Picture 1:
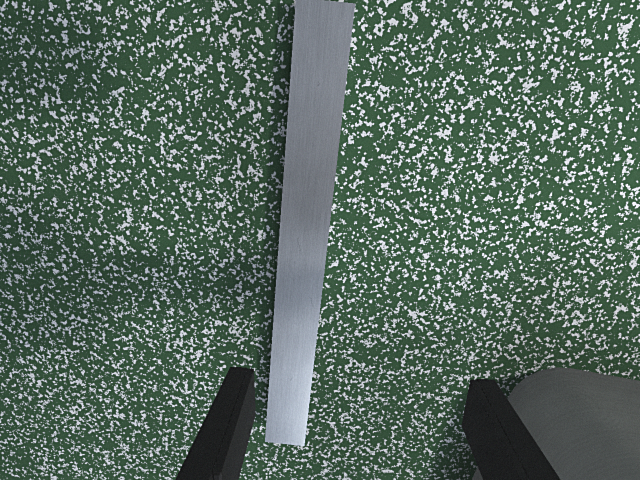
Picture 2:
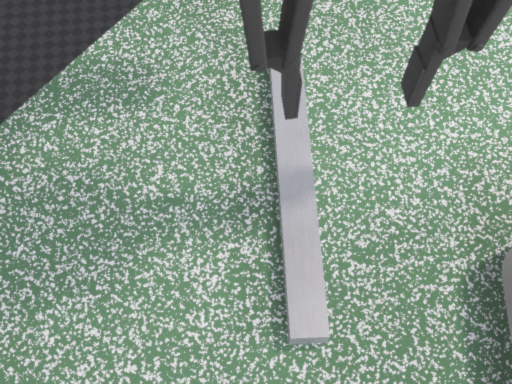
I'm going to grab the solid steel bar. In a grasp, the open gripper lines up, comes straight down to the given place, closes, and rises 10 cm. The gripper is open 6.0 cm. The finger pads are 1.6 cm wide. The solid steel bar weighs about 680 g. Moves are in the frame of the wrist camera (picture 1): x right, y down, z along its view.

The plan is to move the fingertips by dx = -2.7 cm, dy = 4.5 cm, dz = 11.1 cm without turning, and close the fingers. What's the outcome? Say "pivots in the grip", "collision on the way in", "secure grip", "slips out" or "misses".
pivots in the grip

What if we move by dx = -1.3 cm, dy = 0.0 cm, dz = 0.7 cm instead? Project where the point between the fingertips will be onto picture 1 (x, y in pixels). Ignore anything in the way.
(313, 387)
